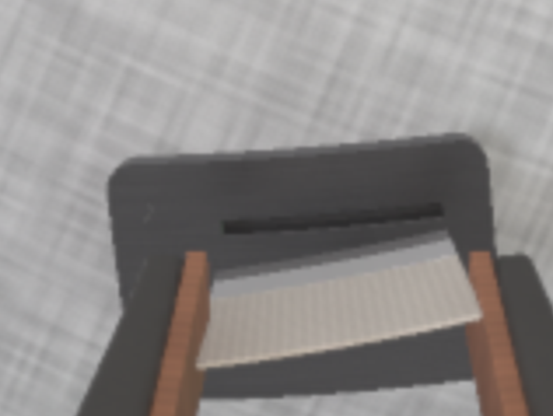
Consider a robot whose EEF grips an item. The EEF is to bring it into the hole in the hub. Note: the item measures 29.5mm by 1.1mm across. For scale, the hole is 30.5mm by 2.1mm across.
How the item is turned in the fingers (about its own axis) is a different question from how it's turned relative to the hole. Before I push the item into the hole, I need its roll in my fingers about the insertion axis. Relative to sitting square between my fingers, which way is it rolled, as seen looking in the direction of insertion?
Counterclockwise
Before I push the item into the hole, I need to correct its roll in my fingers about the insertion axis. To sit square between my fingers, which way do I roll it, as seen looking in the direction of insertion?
Clockwise
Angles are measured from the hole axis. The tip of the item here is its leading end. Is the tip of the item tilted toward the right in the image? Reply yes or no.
no
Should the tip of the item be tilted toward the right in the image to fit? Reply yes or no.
yes
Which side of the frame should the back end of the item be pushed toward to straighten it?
Left
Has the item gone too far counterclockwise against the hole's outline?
Yes
